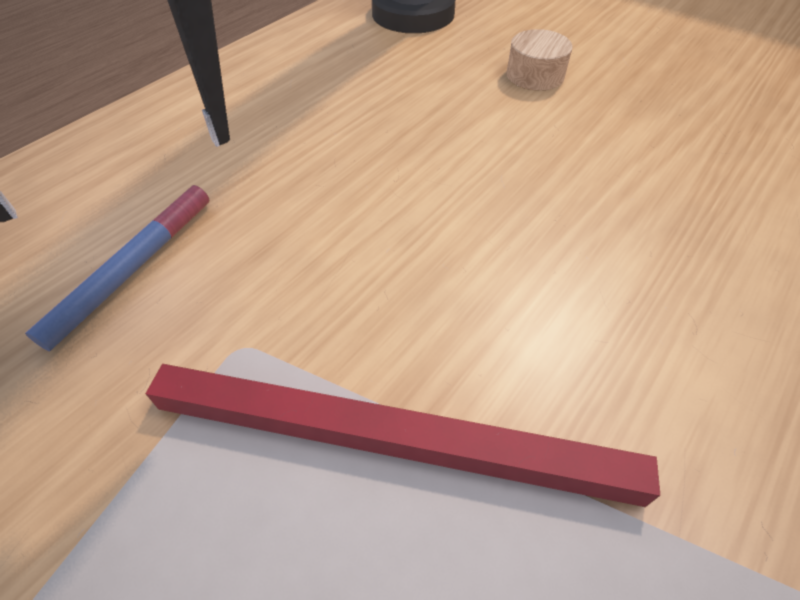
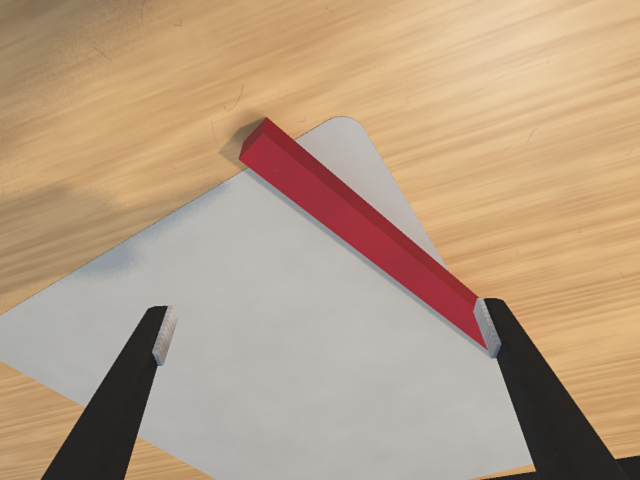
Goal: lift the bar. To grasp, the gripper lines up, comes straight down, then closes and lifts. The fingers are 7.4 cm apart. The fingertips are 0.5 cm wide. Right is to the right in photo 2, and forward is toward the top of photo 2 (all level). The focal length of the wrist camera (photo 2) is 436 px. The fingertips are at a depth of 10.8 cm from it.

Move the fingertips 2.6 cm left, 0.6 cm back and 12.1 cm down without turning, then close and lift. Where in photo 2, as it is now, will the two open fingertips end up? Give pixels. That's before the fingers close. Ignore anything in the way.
(187, 127) and (343, 123)

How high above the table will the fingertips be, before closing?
0.6 cm

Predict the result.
It slips out as the fingers close.

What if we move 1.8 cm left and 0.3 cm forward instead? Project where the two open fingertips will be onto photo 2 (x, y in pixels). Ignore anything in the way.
(100, 303) and (404, 296)

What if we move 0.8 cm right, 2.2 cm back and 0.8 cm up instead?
(215, 389) and (494, 383)

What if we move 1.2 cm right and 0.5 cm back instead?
(228, 323) and (518, 316)

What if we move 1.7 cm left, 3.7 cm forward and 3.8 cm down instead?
(118, 104) and (399, 97)
